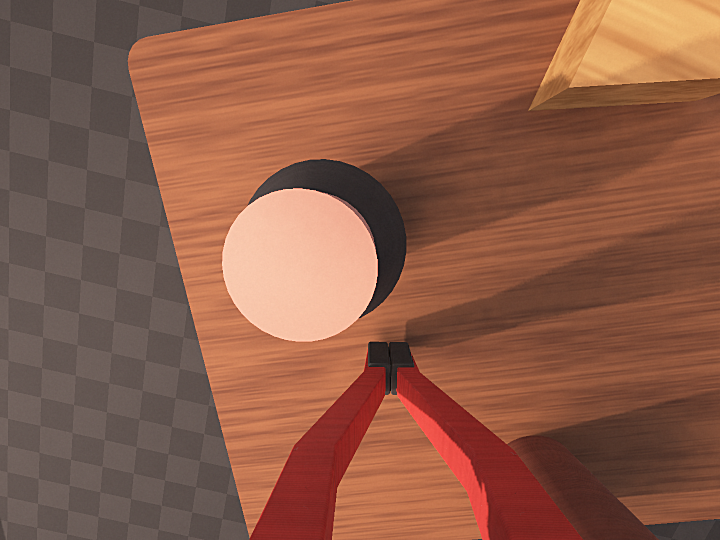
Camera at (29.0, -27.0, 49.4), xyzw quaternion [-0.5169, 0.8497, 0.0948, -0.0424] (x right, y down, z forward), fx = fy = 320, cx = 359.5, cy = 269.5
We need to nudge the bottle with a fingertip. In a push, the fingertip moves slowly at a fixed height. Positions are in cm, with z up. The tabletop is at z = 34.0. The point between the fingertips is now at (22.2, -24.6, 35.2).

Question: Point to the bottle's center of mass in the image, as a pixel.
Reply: (333, 236)
